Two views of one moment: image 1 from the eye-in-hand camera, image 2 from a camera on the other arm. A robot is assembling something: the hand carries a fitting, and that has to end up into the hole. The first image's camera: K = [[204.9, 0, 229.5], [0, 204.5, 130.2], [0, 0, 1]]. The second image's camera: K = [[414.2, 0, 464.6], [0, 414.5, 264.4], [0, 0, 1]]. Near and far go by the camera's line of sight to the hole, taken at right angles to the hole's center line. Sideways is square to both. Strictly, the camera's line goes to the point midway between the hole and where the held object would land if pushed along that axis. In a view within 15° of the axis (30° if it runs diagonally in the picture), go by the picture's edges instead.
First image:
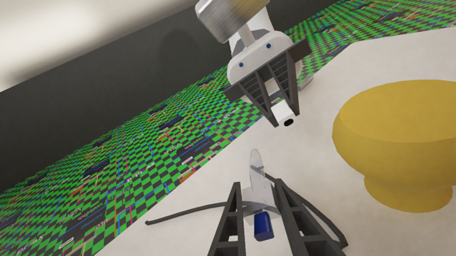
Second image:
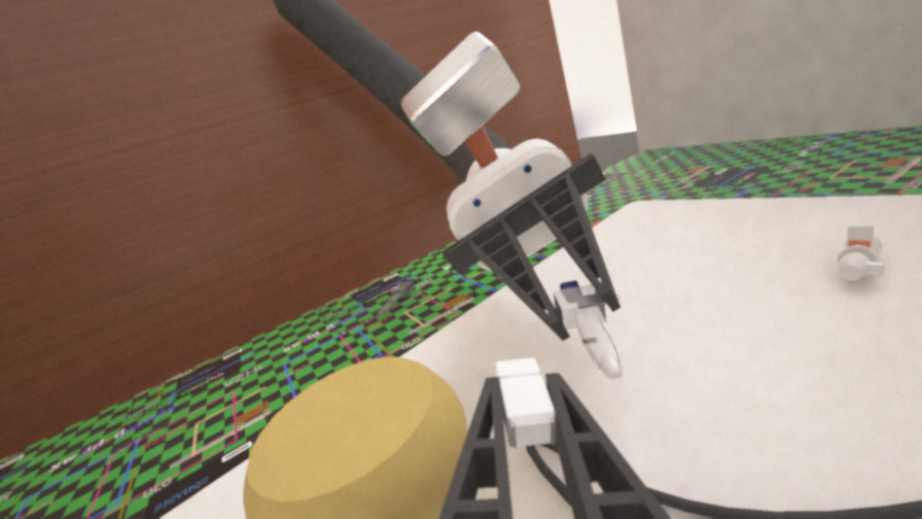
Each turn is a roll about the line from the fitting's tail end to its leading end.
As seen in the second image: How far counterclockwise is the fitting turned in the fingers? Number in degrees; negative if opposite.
-22.4
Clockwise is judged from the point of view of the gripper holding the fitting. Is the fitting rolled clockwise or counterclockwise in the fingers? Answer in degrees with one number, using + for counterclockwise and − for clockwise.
22.4
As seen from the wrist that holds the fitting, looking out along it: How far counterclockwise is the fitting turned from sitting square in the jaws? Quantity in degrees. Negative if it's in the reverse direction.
22.4
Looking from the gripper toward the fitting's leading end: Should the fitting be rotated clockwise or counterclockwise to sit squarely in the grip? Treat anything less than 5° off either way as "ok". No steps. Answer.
Clockwise
